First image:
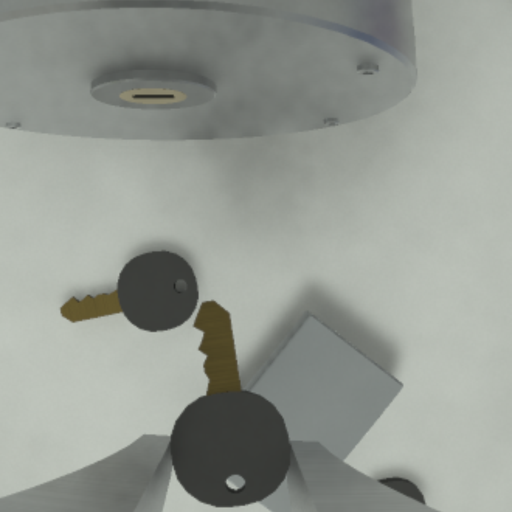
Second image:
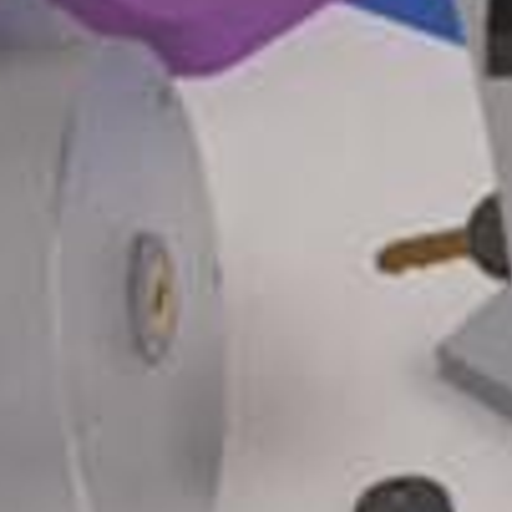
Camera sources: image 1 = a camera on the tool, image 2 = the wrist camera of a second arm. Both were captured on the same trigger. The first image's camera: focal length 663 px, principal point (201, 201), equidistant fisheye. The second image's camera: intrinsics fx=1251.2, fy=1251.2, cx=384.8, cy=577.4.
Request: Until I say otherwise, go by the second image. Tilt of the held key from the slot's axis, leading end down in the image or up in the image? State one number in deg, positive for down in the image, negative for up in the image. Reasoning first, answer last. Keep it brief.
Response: Leading end at (375, 263)
20 mm back along its center line: (474, 242)
If it were straight, that would be at (476, 261)
The difference has a component of 19.1 px up in the image
At about 5.25 px/mm, that's 19.1 / 5.25 = 3.6 mm
Its back end leans asin(3.6 / 20) = 10° that way, so its leading end points down in the image
=> 10
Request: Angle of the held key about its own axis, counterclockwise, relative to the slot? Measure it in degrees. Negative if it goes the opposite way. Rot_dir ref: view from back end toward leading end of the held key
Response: 0
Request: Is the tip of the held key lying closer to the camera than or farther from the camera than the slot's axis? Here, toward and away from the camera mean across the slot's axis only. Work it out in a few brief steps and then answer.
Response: The second image: leading end at (375, 263), slot at (159, 297)
The first image: leading end at (208, 301), slot at (153, 96)
Let g be the gap along the axis, d the offset away from the second image's camera, and s the offset downward in the second image
s ≈ -5.8 mm
In the second image it looks 42.8 mm out along the axis: 0.96 g + 0.29 d = 42.8
In the first image it looks 11.5 mm across the axis (right is positive): 0.8 d - 0.6 s = 11.5
Solving: g = 41.6 mm, d = 10.0 mm
=> farther
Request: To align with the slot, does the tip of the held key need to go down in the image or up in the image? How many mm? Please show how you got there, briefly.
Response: Leading end at (375, 263), slot at (159, 297)
Gap along the axis ≈ 41.7 mm
Pushed straight in, it lands at (171, 267)
Its miss has a component of 30.0 px up in the image
Scale that way ≈ 5.16 px/mm
Offset = 30.0 / 5.16 = 5.8 mm
=> 5.8 mm down
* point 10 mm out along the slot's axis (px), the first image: (152, 144)
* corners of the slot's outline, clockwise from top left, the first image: (131, 94), (173, 94), (174, 97), (133, 98)
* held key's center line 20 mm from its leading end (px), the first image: (222, 398)
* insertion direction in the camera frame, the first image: [0.00, -1.00, 0.08]
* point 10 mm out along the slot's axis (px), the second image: (208, 297)
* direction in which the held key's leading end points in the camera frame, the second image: [-0.98, 0.18, 0.12]
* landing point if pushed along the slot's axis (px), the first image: (208, 98)
